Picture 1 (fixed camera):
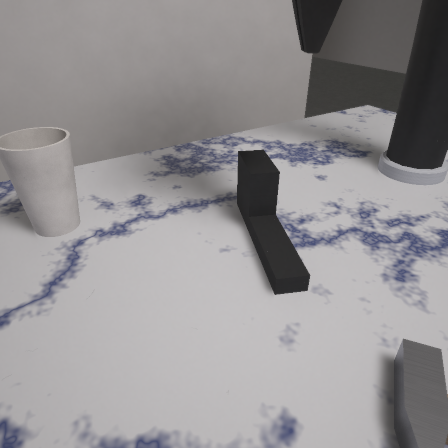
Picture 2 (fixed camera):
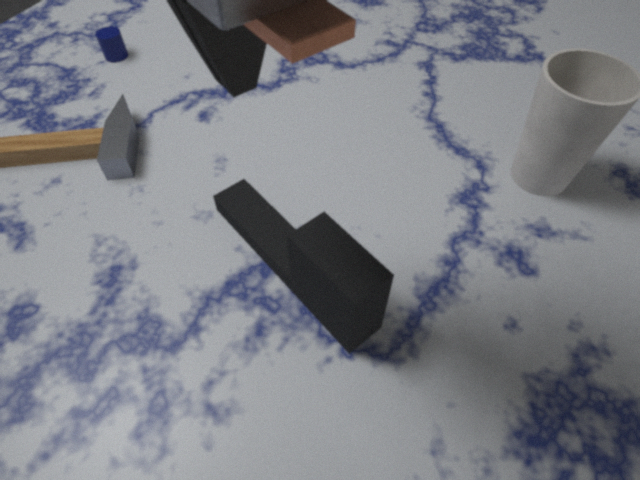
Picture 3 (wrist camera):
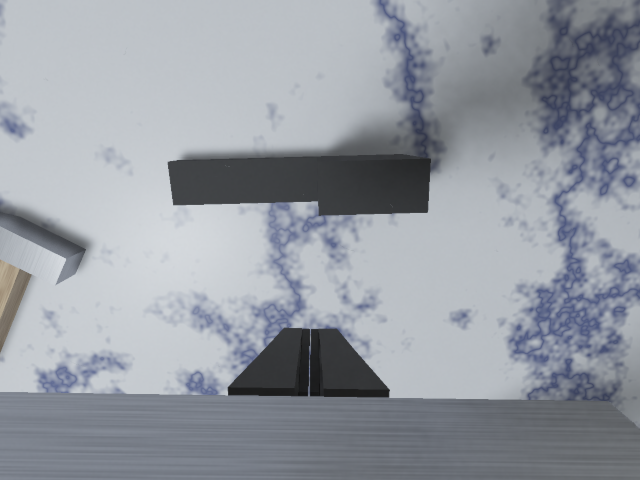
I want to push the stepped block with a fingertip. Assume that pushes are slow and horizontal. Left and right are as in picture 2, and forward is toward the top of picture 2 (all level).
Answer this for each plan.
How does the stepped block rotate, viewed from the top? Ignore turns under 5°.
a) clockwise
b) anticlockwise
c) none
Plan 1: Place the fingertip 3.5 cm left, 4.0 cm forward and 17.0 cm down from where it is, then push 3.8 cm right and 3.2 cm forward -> a
